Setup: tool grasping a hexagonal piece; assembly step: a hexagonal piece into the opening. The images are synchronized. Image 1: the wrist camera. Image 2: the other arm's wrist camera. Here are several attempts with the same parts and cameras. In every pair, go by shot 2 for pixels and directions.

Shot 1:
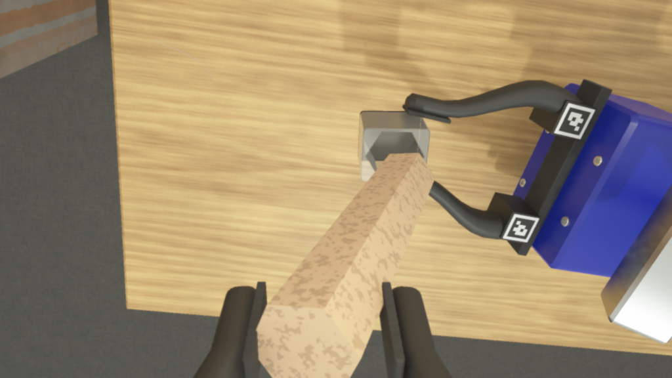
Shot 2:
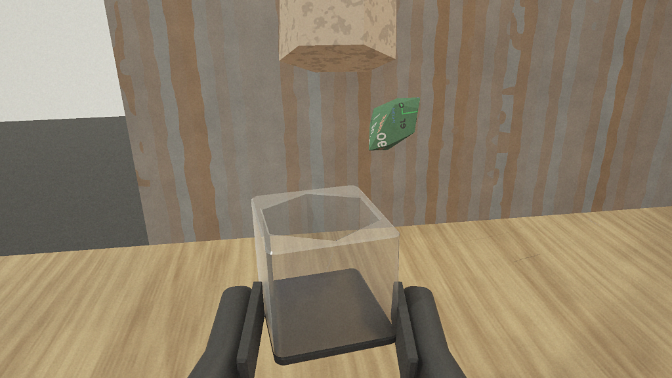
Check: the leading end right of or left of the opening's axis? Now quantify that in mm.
4.5 mm right

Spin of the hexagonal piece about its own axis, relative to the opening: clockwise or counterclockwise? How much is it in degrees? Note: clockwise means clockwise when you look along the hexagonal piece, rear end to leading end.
9 degrees counterclockwise

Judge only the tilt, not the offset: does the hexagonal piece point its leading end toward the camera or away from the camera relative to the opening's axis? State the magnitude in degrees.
20 degrees toward
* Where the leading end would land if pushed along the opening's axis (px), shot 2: (339, 210)

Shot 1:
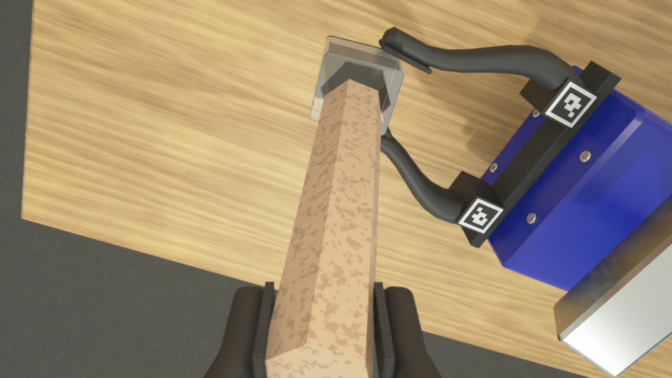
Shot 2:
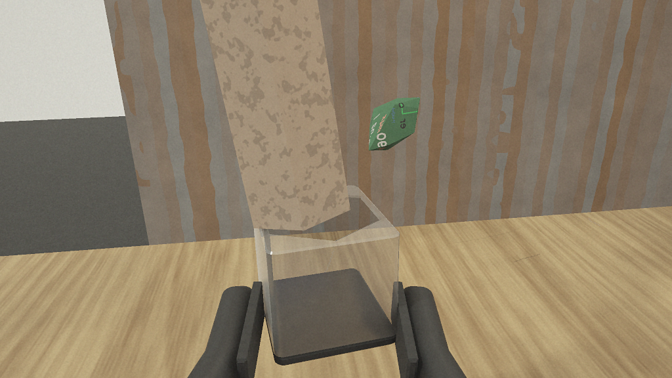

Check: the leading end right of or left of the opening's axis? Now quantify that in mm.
3.7 mm left

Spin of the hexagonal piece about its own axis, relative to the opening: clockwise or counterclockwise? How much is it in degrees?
8 degrees clockwise

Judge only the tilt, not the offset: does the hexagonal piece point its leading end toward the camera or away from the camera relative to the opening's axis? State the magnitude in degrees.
1 degree toward
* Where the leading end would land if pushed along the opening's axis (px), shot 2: (301, 215)

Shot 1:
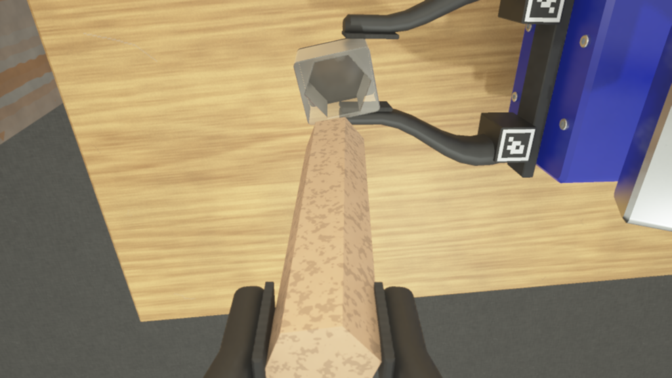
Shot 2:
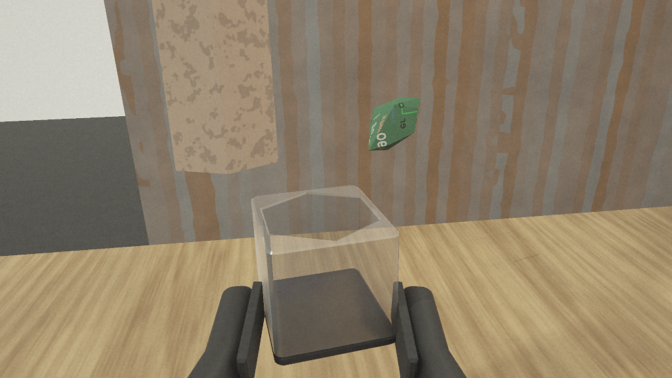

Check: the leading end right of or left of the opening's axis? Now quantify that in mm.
17.8 mm left

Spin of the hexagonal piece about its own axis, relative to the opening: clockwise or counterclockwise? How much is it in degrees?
2 degrees clockwise

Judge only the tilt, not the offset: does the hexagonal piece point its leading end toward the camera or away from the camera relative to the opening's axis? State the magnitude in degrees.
2 degrees toward
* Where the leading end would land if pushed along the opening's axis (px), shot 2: (233, 214)

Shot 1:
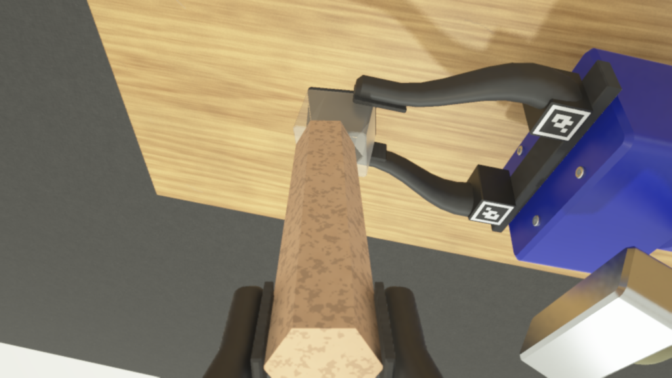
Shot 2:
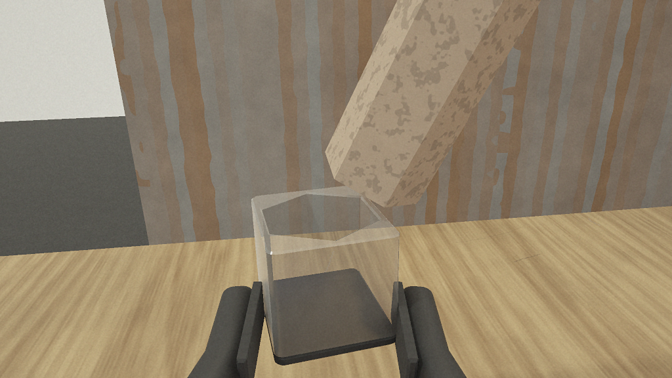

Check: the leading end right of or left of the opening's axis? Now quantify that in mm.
11.0 mm right

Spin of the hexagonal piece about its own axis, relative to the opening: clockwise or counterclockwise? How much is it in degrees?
2 degrees clockwise

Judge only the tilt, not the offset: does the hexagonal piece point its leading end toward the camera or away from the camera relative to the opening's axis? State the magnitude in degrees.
8 degrees away
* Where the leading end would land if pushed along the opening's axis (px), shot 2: (370, 206)

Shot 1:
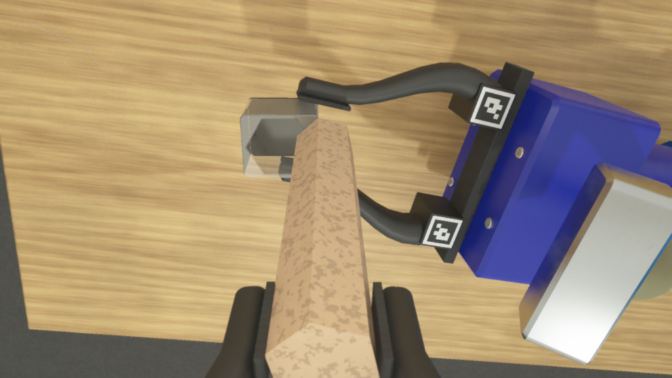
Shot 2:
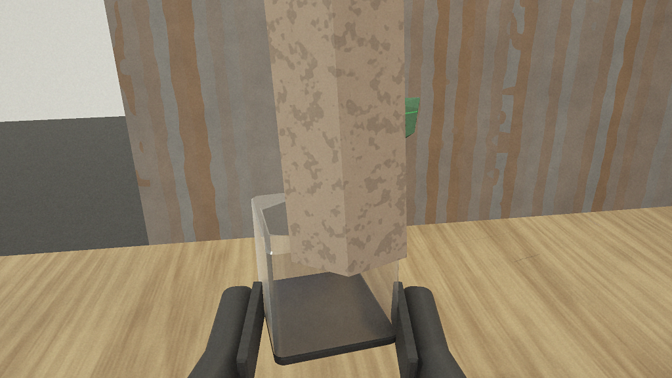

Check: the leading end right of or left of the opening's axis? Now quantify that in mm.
5.7 mm right

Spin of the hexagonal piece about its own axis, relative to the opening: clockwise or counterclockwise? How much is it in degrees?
17 degrees clockwise

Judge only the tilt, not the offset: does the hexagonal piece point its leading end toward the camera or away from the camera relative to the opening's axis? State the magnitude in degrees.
0 degrees
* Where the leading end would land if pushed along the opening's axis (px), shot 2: (349, 248)
